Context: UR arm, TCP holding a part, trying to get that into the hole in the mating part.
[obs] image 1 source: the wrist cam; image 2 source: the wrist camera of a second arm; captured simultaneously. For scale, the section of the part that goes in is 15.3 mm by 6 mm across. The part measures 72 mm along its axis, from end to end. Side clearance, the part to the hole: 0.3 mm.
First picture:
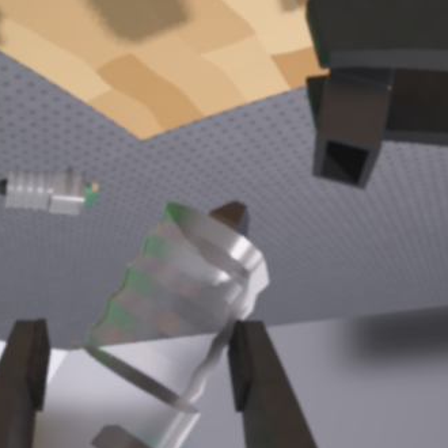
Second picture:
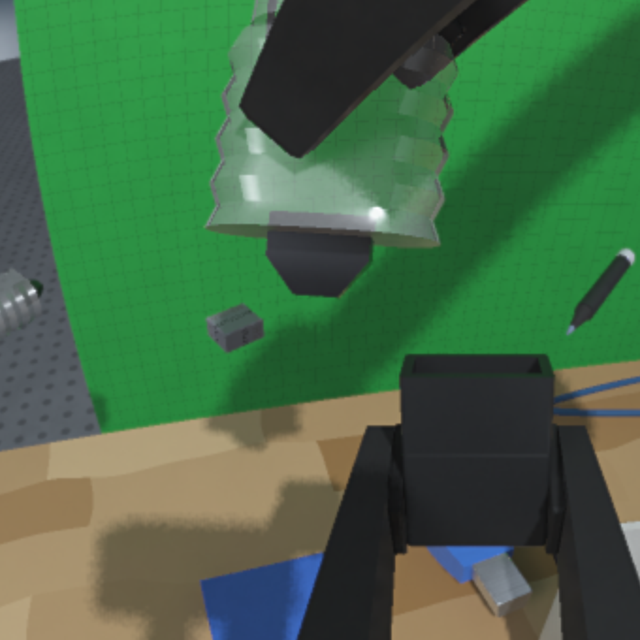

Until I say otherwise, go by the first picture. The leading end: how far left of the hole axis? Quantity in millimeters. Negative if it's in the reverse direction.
15.3
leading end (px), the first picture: (242, 209)
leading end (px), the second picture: (316, 296)

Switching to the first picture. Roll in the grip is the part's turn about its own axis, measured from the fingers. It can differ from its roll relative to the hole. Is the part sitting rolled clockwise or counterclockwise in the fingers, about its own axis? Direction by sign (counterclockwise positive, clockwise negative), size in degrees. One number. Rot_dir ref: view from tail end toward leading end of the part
20

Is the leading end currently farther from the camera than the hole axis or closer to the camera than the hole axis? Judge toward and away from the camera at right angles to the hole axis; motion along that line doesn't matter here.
farther

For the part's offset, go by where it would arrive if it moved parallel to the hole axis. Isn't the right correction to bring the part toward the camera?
Yes
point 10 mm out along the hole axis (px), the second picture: (477, 286)
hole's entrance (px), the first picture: (342, 164)

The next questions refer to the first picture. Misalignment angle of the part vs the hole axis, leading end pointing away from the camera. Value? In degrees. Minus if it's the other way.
4
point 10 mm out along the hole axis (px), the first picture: (329, 223)

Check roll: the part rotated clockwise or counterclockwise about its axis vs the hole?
counterclockwise

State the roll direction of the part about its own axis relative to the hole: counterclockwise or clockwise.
counterclockwise

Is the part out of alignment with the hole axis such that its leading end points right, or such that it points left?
right

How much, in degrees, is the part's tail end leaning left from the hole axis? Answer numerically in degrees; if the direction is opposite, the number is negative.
15
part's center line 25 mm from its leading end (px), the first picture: (179, 314)
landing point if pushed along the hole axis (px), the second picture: (318, 330)
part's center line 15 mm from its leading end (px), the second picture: (325, 197)
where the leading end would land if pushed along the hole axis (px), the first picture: (249, 185)
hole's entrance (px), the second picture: (476, 364)
